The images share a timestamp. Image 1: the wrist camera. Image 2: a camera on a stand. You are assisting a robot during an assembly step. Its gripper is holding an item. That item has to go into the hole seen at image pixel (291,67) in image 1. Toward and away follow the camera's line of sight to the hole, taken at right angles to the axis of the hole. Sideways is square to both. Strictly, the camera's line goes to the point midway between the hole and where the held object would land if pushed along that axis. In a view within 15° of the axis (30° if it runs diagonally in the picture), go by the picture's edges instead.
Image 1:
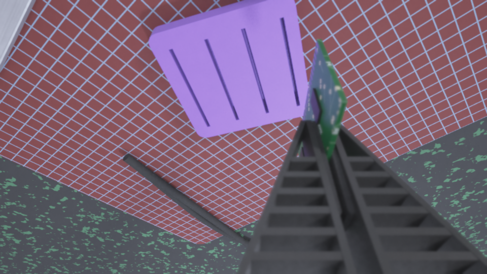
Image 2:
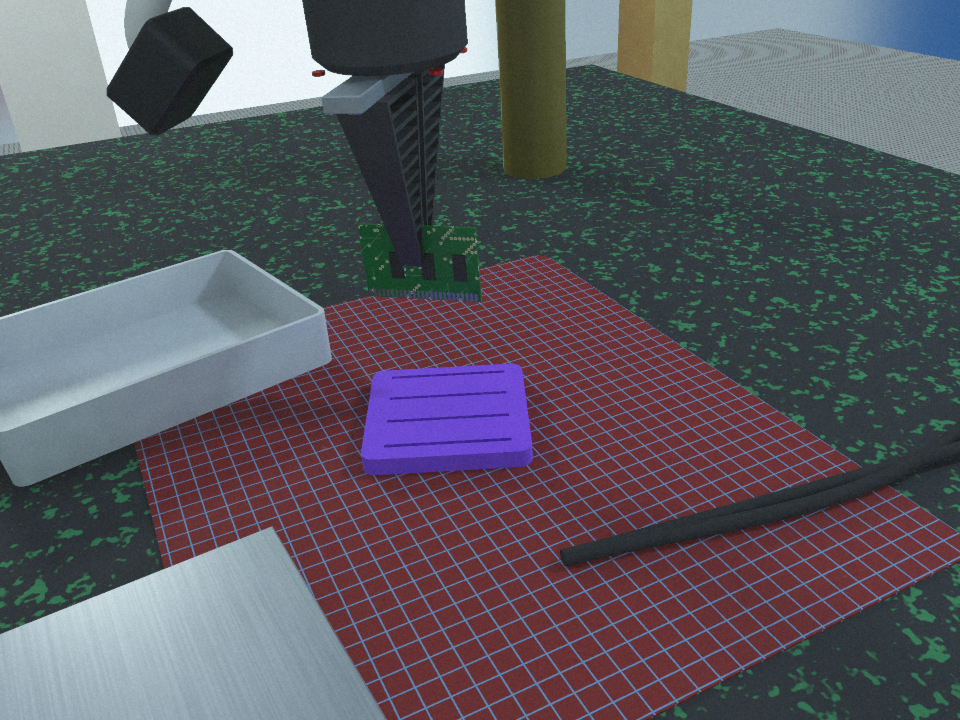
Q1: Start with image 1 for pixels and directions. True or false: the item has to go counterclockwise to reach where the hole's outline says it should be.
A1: True.
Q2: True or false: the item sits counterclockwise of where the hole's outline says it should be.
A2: False.
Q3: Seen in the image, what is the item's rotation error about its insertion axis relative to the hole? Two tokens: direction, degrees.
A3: clockwise 15.7
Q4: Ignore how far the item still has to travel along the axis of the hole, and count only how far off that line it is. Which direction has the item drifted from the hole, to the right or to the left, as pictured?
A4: It has drifted to the right.
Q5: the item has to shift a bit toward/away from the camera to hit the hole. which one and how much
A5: away, 7.5 mm
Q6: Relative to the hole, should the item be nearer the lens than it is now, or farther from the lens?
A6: Farther
